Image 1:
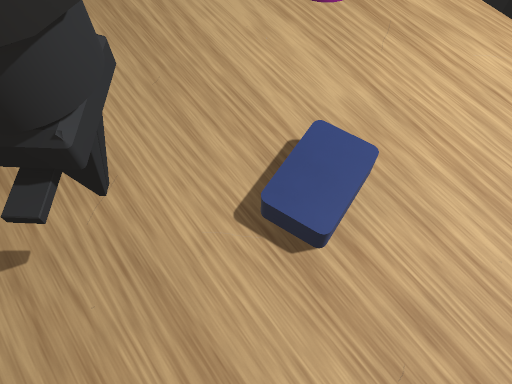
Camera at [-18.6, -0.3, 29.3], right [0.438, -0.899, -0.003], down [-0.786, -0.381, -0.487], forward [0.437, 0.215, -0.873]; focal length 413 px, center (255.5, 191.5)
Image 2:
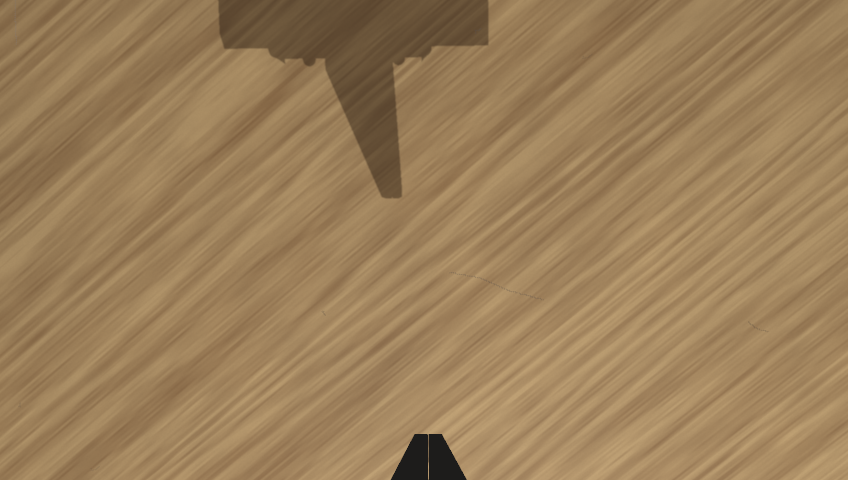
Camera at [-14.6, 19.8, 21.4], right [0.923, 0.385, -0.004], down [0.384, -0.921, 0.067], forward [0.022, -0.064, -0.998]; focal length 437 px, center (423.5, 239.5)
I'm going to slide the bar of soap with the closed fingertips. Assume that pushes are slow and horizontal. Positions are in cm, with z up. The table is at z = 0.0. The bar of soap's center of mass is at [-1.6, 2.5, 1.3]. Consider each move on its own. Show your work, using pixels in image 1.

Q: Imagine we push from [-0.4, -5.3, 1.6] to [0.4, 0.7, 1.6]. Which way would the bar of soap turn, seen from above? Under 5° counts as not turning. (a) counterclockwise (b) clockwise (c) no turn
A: Center of mass: [319, 181]
Path: [421, 205] to [349, 168]
Looking along the push, its line passes 2.2 cm right of the center of mass.
Pushing on the right turns it counterclockwise.
Answer: a

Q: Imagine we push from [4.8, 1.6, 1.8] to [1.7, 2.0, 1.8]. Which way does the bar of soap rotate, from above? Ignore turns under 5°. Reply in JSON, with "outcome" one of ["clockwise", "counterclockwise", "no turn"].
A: Center of mass: [319, 181]
Path: [357, 123] to [340, 149]
The line of the push goes through the center of mass.
That leaves almost no lever to turn it.
Answer: {"outcome": "no turn"}

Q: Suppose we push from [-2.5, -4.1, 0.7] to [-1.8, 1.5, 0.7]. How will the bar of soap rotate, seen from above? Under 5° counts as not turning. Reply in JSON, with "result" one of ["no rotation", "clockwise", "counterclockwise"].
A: Center of mass: [319, 181]
Path: [395, 228] to [329, 192]
Looking along the push, its line passes 0.1 cm left of the center of mass.
That leaves almost no lever to turn it.
Answer: {"result": "no rotation"}

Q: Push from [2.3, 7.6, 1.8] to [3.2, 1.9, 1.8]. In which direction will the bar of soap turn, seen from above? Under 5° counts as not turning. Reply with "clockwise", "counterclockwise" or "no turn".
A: Center of mass: [319, 181]
Path: [279, 120] to [348, 136]
Looking along the push, its line passes 4.6 cm left of the center of mass.
Pushing on the left turns it clockwise.
Answer: clockwise

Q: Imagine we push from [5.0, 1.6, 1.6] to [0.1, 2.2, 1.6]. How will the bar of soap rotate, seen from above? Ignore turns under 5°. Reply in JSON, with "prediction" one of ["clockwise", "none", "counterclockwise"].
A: Center of mass: [319, 181]
Path: [358, 123] to [330, 164]
The line of the push goes through the center of mass.
That leaves almost no lever to turn it.
Answer: {"prediction": "none"}
